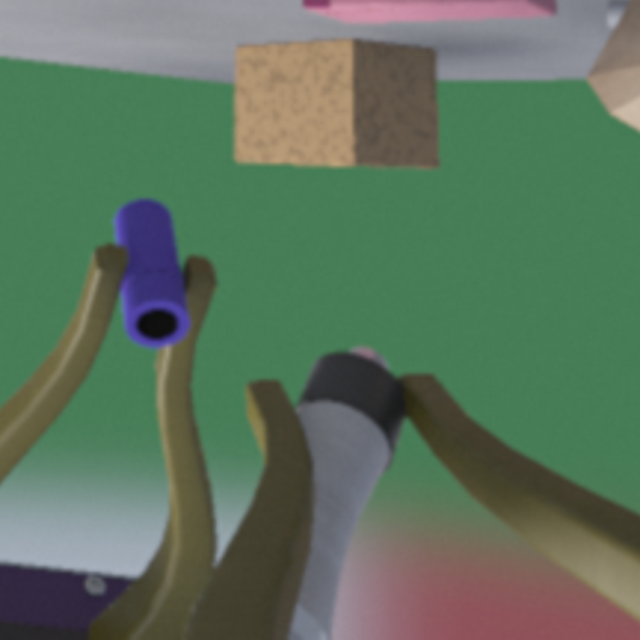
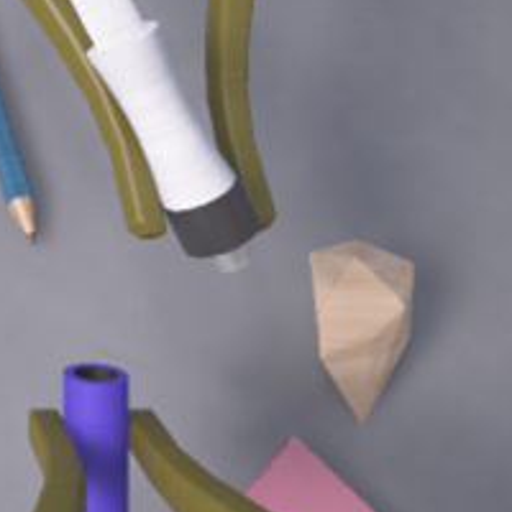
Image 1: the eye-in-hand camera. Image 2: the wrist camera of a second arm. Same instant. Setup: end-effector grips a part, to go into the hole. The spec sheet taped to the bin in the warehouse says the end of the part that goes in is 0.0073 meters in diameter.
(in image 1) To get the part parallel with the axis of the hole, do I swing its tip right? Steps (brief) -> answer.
Tip at x=367, y=363
30 mm back along its center line: x=317, y=506
If it were straight, that would be at x=421, y=526
The difference has a component of 96.1 px left
At about 6.93 px/mm, that's 96.1 / 6.93 = 13.9 mm
Its back end leans asin(13.9 / 30) = 28° that way, so its tip points right
Answer: no
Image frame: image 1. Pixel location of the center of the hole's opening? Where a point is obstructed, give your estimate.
x=157, y=324
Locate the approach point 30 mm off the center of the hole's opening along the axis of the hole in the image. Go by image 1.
x=176, y=466
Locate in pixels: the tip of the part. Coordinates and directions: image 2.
x=235, y=262
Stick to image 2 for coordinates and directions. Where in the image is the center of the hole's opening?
x=95, y=373
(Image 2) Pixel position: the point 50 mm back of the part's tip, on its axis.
x=123, y=41
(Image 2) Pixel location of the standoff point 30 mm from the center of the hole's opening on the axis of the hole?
x=95, y=210
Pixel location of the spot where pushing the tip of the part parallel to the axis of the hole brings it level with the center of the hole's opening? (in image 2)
x=236, y=348
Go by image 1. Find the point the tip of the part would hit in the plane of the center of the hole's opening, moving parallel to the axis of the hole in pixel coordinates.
x=343, y=289
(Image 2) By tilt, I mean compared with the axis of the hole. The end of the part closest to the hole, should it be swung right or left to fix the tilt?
It should be swung left.
